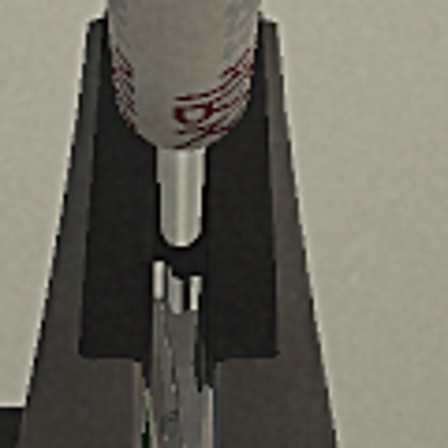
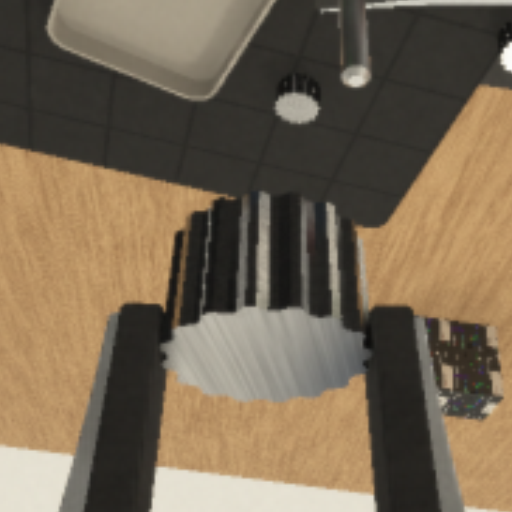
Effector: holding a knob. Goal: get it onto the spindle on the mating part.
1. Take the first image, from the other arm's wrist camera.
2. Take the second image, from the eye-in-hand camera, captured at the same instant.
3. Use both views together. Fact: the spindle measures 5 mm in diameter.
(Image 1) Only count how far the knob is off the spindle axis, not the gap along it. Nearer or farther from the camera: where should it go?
nearer

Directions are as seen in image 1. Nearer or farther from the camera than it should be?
farther

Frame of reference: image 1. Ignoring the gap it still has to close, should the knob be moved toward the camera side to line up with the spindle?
Yes

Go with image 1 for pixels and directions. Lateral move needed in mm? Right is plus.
-4 mm

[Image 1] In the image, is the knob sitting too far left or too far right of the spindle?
Right

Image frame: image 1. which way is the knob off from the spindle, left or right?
right
